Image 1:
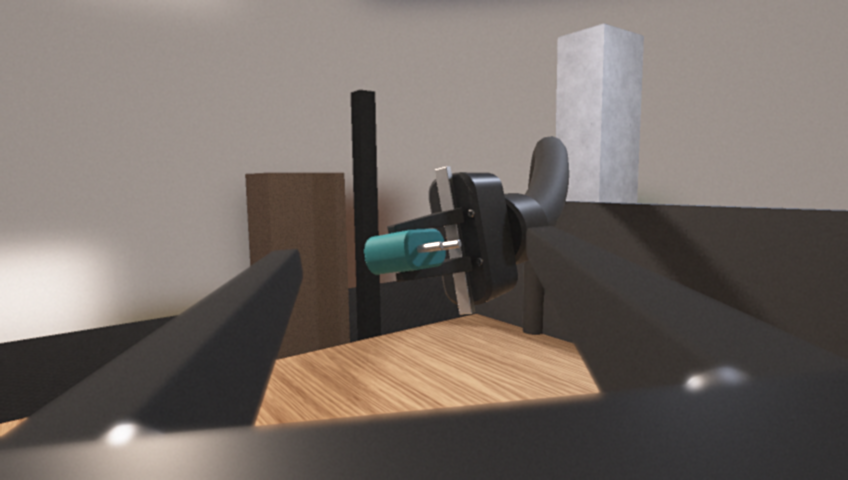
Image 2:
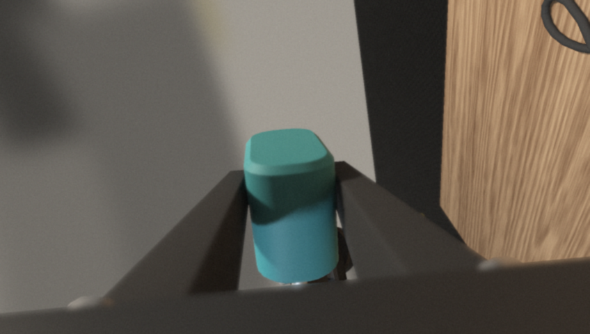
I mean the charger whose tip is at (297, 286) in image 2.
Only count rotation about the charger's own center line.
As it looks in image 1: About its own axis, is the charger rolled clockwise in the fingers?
Yes

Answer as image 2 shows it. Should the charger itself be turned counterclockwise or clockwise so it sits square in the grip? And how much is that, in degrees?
Clockwise, 3°

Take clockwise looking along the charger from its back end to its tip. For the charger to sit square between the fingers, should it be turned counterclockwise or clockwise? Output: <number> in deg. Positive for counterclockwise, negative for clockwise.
-3

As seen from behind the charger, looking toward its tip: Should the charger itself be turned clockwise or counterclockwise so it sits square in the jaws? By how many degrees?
Clockwise, 3°
